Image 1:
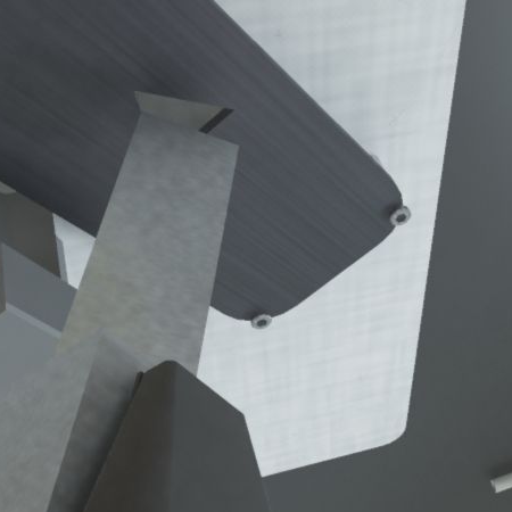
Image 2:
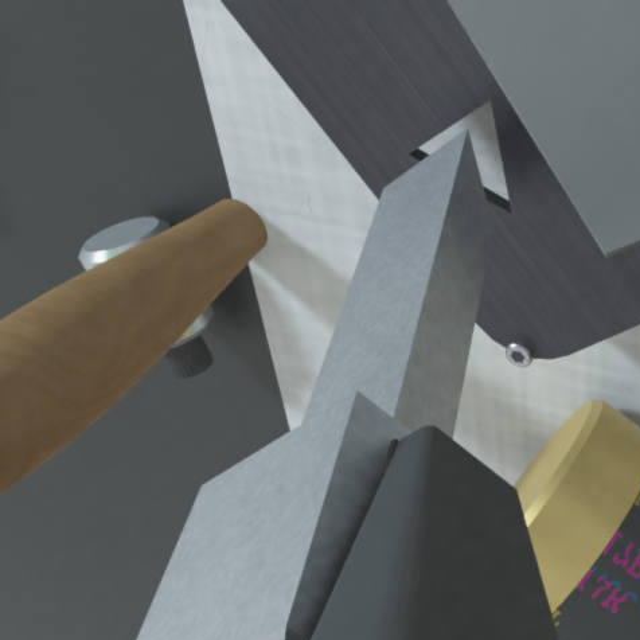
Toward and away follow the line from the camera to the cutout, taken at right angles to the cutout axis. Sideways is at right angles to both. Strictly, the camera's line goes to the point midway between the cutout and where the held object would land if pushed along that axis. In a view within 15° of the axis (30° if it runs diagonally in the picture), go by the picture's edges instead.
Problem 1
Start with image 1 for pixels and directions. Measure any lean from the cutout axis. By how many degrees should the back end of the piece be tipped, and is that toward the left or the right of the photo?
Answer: 17°, toward the right.
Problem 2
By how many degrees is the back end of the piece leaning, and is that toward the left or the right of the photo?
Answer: 17°, toward the left.
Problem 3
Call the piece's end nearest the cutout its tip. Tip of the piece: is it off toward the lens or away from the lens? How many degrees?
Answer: Away from the lens, 8°
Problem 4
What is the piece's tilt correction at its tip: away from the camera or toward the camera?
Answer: The tip needs 8° toward the camera.
